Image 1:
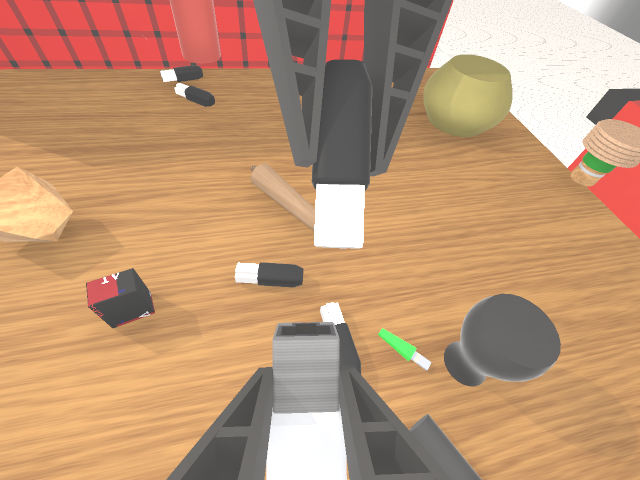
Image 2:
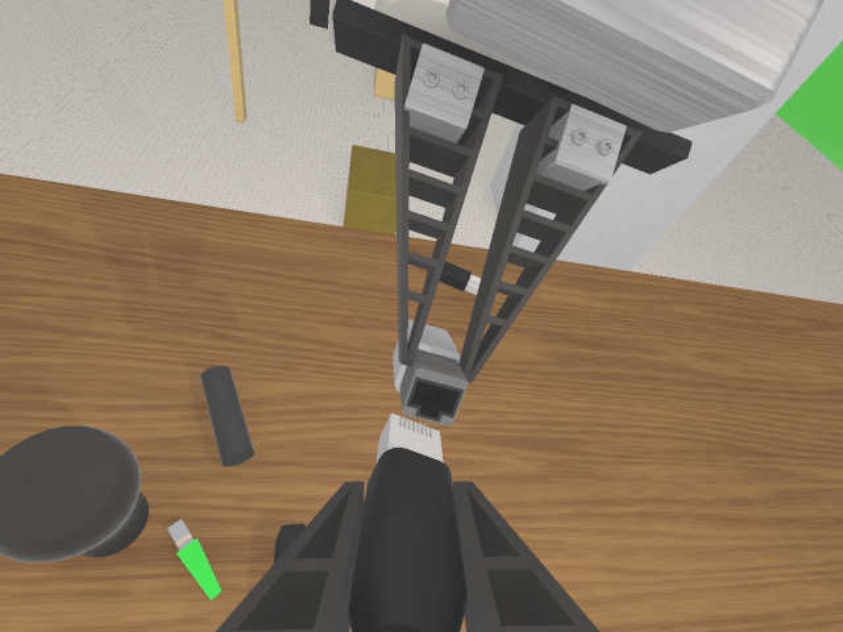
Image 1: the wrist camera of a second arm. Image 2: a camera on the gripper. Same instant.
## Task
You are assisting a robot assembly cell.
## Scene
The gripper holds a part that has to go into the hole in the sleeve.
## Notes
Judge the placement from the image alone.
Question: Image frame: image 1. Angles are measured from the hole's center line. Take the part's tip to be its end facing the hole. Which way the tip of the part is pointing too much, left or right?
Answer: It points too much to the left.
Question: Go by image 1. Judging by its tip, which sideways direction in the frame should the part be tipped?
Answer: Right
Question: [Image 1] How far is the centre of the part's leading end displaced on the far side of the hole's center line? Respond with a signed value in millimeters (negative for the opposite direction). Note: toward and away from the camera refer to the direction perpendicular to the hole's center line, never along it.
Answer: +1.7
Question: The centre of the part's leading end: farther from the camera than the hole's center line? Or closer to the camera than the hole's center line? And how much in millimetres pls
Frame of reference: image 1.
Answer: 1.7 mm farther
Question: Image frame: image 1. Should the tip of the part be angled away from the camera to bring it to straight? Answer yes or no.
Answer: yes
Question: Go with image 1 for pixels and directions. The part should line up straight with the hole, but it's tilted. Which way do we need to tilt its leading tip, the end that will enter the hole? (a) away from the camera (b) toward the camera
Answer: a
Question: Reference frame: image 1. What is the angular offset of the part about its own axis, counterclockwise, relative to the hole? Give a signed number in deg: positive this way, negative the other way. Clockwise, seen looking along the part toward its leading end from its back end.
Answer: -6
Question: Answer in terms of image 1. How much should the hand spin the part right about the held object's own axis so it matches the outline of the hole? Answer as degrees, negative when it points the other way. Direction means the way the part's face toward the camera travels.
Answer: +6
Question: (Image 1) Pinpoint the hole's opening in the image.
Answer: (306, 330)
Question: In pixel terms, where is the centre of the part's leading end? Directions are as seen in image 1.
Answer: (338, 247)
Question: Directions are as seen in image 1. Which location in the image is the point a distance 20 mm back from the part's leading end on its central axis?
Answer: (341, 167)
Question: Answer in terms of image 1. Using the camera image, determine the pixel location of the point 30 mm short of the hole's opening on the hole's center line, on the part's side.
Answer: (305, 206)
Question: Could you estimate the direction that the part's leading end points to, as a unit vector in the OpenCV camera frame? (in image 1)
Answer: [-0.04, 1.00, -0.07]
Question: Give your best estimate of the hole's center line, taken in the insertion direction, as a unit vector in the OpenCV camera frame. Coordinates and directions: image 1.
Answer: [0.01, 1.00, 0.01]
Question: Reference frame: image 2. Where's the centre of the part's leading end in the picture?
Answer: (409, 433)
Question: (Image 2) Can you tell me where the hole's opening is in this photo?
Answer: (435, 397)
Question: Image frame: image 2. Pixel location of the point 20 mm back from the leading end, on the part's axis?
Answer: (408, 499)
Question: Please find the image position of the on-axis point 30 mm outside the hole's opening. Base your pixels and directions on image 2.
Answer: (453, 463)
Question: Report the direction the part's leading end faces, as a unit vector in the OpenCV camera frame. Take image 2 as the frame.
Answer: [-0.02, -0.30, 0.95]
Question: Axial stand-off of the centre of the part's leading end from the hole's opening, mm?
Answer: 20.0 mm
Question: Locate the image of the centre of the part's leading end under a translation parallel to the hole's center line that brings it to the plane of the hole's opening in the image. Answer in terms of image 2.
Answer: (405, 394)
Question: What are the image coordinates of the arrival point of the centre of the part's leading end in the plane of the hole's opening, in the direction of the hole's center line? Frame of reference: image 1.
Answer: (338, 328)
